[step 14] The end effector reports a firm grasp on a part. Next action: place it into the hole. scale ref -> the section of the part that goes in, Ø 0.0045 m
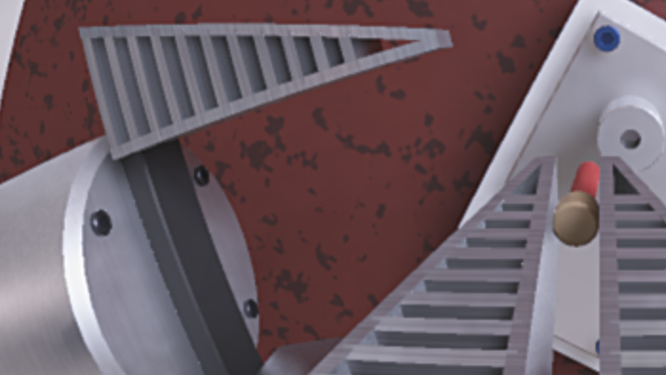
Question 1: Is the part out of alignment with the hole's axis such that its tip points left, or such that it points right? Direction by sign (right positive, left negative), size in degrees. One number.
0
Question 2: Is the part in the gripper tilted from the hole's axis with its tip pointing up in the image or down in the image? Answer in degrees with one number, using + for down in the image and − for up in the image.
0
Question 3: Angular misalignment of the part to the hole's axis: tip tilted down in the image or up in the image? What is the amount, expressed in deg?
0°
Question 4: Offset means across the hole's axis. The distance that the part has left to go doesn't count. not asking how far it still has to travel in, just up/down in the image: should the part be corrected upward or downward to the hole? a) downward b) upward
b
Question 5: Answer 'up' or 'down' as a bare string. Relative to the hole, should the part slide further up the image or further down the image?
up
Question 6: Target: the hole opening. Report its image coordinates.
(630, 139)
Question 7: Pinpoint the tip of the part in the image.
(588, 172)
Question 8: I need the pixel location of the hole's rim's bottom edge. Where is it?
(630, 149)
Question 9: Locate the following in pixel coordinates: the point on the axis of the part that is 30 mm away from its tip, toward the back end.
(576, 222)
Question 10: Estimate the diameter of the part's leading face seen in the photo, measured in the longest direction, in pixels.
23 px
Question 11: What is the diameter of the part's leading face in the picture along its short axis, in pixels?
23 px
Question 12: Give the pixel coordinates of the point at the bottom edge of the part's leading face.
(588, 184)
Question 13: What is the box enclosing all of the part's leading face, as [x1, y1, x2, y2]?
[576, 161, 600, 184]
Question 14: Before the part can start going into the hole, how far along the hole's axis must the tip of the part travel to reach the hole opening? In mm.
Can't tell exactly from nearly end-on: probably 24 to 40 mm. A look from the side would settle it.
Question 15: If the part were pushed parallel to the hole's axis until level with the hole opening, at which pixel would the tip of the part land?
(595, 143)
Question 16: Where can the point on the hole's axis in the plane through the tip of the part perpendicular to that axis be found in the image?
(632, 167)
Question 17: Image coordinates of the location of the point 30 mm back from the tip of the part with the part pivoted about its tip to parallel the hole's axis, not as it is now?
(577, 221)
